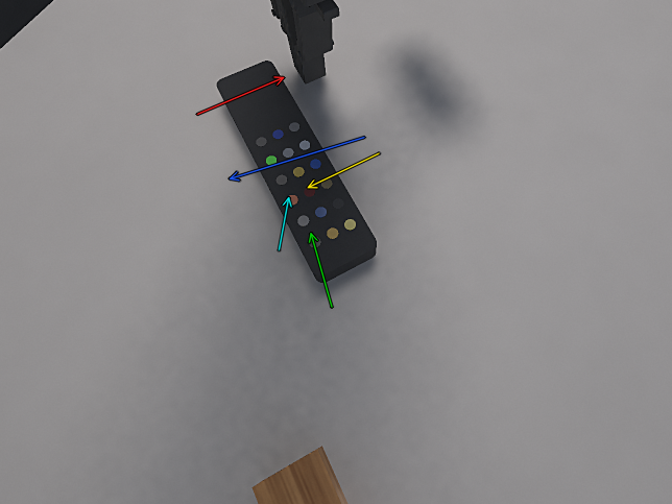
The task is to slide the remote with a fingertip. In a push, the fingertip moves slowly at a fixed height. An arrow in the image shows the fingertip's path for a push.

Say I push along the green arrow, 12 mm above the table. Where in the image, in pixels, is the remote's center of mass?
(292, 164)

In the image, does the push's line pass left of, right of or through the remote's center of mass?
Through it

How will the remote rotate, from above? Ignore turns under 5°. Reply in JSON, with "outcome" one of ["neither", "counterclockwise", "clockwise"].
{"outcome": "neither"}
